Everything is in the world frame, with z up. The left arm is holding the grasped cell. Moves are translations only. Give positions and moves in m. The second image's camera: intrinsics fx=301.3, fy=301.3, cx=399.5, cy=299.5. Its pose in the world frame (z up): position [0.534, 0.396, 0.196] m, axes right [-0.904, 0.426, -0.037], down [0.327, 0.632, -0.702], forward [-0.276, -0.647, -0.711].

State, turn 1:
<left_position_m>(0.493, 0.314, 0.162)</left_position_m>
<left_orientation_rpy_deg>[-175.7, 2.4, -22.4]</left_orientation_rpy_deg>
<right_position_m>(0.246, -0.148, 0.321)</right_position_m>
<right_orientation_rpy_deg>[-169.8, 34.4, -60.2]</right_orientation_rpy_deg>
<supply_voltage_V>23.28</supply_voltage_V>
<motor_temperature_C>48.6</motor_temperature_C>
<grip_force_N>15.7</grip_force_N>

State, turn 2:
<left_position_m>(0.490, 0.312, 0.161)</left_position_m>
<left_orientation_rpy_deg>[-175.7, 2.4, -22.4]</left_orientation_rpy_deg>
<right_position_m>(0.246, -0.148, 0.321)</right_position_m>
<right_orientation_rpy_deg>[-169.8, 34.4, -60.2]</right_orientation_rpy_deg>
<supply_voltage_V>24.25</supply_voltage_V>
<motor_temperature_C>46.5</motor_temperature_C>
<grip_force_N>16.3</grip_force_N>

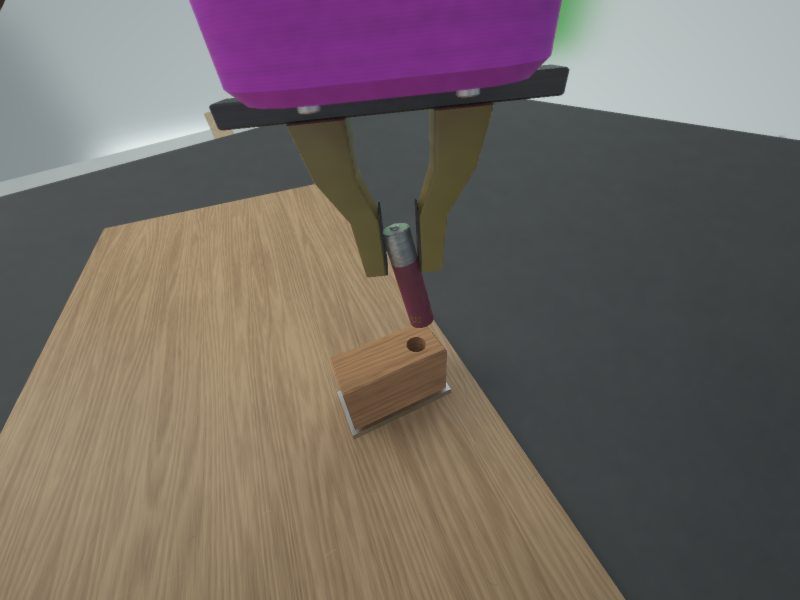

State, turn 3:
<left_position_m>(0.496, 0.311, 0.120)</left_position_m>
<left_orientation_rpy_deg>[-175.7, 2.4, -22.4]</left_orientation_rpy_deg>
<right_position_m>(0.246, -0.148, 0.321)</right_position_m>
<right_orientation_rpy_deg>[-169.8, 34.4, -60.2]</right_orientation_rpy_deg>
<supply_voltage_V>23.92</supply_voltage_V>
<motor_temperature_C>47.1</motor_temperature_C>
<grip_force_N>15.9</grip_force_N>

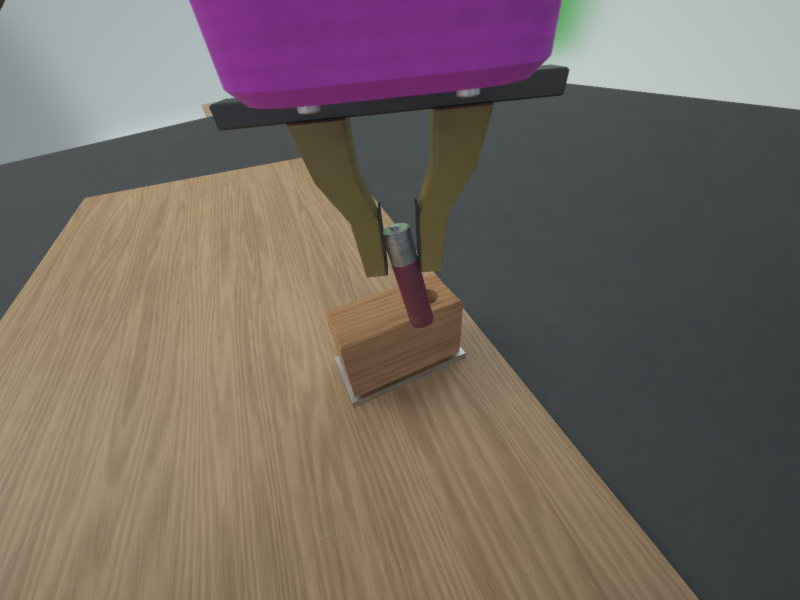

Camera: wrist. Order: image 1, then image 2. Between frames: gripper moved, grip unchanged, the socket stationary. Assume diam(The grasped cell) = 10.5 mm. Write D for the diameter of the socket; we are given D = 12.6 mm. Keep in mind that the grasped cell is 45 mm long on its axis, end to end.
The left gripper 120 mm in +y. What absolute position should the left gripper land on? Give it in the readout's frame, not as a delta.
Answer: (0.496, 0.431, 0.120)
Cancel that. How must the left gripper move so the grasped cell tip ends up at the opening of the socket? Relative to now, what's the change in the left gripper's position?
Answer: (-0.016, -0.025, -0.014)
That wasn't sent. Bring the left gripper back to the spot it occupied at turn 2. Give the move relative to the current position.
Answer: (-0.006, 0.001, 0.041)
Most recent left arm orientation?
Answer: [-175.7, 2.4, -22.4]
